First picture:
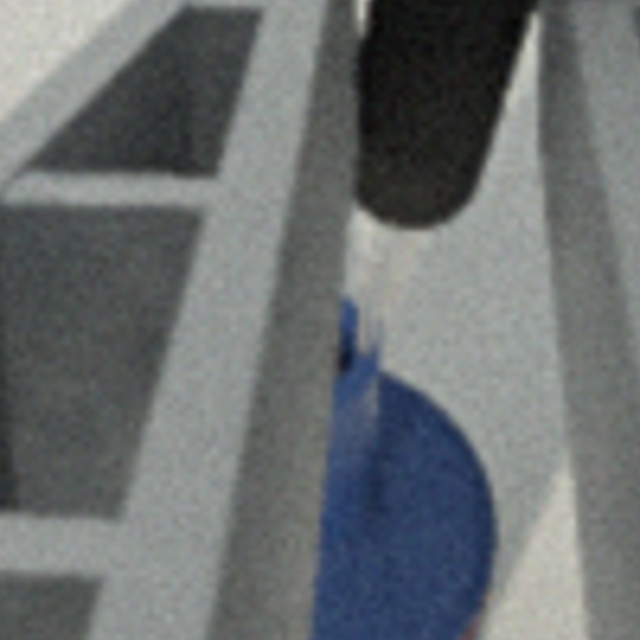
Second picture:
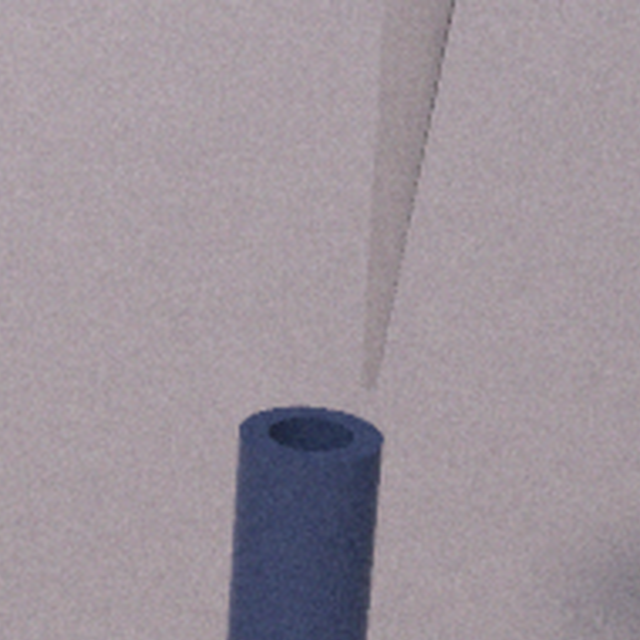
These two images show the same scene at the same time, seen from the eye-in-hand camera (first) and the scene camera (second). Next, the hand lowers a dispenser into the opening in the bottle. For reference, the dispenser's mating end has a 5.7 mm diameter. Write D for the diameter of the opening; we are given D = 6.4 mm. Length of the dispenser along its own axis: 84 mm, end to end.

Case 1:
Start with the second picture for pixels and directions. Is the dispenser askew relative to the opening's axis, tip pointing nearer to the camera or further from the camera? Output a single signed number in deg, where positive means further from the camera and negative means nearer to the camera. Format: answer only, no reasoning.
4
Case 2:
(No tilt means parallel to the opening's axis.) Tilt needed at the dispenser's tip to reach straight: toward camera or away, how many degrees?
Toward, 4°
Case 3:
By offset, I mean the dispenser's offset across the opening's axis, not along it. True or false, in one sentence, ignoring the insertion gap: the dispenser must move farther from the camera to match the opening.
True, it must move farther from the camera.
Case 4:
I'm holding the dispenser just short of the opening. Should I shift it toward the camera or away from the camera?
I should shift it away from the camera.
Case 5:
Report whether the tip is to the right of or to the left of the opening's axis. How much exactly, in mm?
Right, 3.9 mm
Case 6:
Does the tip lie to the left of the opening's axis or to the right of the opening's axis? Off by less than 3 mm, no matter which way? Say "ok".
Right
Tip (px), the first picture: [364, 349]
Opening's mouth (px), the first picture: [314, 349]
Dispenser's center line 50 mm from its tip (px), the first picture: [432, 78]
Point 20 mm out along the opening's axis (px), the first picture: [317, 242]
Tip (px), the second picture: [368, 386]
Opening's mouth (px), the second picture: [311, 434]
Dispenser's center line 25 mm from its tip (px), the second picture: [411, 60]
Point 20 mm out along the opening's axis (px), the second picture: [329, 173]
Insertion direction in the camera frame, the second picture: [-0.08, 0.87, 0.48]
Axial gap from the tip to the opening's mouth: 4.8 mm
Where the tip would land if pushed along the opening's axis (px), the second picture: [363, 447]
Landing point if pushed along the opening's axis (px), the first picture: [362, 372]
